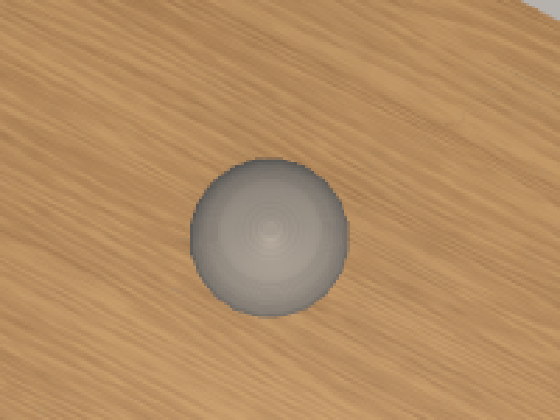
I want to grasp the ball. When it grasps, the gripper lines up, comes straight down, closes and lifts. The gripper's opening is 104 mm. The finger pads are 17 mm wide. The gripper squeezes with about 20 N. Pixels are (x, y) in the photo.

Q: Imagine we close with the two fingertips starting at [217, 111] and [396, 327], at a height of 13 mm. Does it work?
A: Yes.
